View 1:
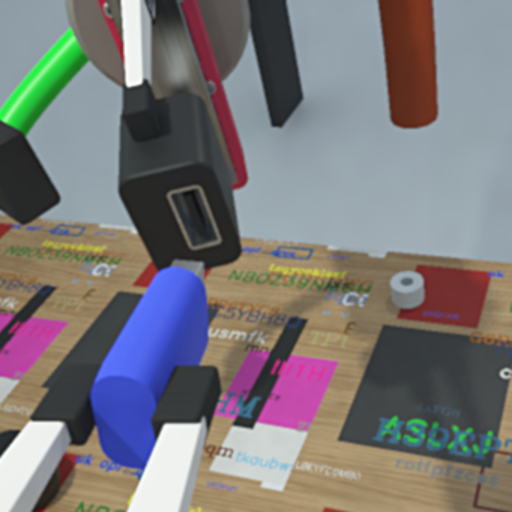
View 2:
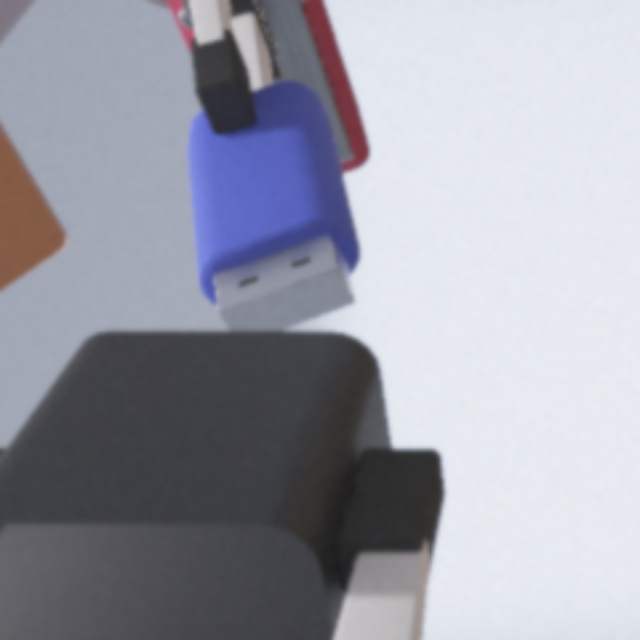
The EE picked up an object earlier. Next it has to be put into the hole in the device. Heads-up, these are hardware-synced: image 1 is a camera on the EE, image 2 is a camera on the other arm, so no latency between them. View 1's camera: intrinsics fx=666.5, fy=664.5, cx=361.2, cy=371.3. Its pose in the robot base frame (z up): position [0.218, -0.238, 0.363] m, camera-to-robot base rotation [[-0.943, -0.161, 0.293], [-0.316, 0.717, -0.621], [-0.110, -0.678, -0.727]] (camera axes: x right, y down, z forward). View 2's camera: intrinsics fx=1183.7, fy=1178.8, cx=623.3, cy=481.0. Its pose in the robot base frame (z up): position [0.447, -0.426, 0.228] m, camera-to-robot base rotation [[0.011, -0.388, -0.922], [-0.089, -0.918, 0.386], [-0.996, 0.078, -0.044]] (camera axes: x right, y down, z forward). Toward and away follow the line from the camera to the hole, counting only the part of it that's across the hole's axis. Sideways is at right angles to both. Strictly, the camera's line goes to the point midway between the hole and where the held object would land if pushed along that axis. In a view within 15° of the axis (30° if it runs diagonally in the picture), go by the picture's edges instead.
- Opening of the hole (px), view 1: [195, 218]
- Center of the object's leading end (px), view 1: [191, 293]
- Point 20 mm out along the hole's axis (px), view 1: [199, 268]
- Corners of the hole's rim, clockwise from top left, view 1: [169, 194], [198, 187], [219, 241], [192, 247]
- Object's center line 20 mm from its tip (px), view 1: [168, 339]
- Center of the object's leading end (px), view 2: [288, 308]
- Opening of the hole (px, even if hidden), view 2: [241, 443]
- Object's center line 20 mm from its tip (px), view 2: [274, 223]
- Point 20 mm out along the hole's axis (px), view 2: [280, 357]
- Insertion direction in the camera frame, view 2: [0.00, 0.60, -0.80]
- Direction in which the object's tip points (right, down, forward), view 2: [0.28, 0.72, -0.63]
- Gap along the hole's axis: 28.8 mm
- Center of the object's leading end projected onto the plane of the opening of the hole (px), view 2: [233, 426]
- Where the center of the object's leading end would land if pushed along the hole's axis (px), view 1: [185, 219]

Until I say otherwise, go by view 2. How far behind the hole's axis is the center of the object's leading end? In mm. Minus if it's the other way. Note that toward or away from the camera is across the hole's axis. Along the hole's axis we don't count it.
-1.9

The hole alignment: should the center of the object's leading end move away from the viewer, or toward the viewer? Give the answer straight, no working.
Away

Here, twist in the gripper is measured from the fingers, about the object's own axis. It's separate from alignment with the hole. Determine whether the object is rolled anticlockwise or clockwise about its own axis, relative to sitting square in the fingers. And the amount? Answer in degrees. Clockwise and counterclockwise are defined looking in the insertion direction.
5° clockwise

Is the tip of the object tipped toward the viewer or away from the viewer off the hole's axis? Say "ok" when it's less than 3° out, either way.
ok

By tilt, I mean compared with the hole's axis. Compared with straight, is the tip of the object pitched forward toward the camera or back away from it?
The tip is pitched back away from the camera.

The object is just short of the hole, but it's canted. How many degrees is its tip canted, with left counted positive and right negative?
-20°

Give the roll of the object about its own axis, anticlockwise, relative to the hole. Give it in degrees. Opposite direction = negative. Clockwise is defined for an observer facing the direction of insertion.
-14

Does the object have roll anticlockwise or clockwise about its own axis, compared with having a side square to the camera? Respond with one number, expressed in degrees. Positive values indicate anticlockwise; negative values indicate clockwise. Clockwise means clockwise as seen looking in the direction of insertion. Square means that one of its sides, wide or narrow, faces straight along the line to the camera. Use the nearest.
-17

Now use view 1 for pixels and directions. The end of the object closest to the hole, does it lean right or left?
It leans right.

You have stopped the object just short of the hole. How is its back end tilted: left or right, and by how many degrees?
Left, 15°
